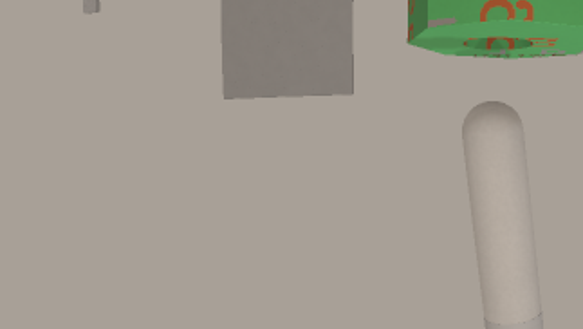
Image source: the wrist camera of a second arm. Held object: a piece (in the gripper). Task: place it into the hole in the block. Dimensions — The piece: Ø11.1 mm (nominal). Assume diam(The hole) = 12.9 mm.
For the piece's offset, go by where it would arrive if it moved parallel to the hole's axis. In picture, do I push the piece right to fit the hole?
Yes
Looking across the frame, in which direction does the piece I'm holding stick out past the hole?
To the left.
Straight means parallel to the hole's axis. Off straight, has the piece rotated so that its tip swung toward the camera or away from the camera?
Toward the camera
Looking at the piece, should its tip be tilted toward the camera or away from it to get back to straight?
away
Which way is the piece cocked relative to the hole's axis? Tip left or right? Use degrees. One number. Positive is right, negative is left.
-6
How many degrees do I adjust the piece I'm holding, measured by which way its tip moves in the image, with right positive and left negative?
6°
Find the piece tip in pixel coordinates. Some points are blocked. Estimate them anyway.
(489, 101)
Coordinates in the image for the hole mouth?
(498, 43)
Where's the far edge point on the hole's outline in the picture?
(497, 49)
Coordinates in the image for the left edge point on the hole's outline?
(462, 44)
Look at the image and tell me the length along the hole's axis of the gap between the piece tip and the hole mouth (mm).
10.6
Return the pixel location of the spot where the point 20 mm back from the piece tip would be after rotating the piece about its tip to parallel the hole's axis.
(489, 213)
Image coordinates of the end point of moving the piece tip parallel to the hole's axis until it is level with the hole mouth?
(489, 43)
